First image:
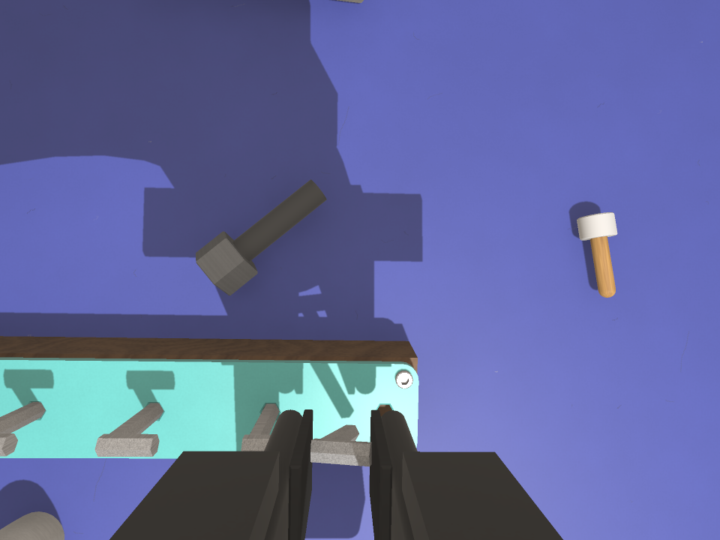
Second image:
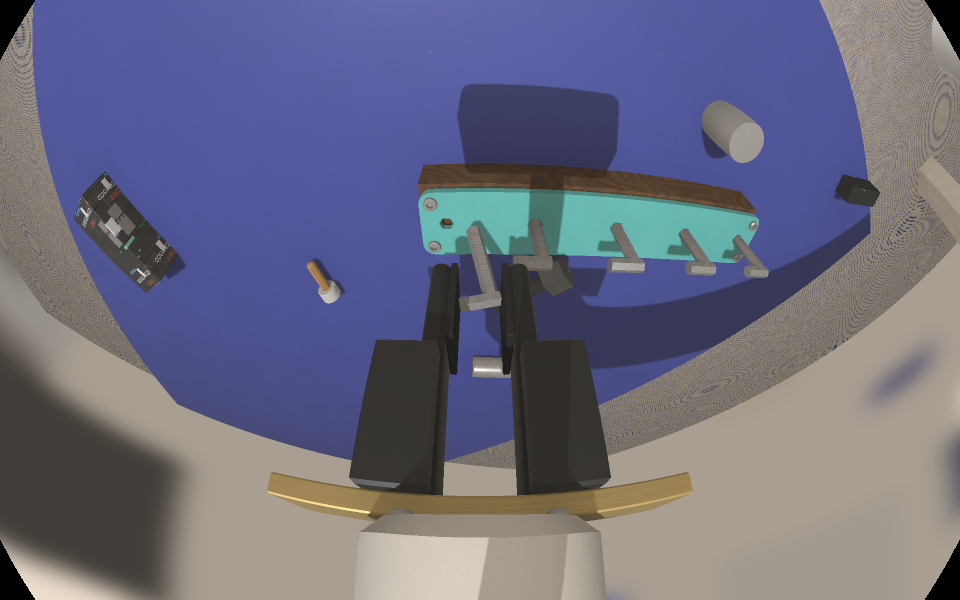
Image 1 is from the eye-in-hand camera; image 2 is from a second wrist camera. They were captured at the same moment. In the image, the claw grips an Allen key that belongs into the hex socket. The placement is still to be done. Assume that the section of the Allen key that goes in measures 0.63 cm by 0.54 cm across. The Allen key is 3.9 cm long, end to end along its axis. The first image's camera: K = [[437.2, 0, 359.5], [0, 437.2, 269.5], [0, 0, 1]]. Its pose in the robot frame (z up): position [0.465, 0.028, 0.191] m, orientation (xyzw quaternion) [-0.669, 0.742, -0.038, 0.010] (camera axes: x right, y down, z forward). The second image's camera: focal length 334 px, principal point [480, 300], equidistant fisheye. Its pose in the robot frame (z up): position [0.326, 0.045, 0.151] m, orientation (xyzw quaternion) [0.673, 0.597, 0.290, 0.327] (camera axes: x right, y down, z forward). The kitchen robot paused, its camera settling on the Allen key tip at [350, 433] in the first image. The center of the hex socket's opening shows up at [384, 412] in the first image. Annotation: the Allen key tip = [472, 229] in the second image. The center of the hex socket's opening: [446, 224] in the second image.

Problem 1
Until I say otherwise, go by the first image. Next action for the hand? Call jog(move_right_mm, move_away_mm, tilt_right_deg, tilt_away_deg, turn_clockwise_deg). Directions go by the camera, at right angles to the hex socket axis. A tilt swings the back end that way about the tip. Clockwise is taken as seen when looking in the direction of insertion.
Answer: jog(13.0, -1.6, 10, 16, 0)
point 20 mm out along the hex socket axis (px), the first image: [390, 434]
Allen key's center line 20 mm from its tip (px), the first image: [337, 441]
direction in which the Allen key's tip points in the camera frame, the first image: [0.18, 0.23, 0.96]
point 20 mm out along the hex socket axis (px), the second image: [442, 250]
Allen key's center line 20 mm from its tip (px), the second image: [482, 265]
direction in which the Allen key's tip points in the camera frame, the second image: [-0.21, -0.85, 0.47]
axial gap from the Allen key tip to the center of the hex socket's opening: 9.8 mm
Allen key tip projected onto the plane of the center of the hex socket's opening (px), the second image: [473, 217]
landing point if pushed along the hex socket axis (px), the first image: [350, 422]
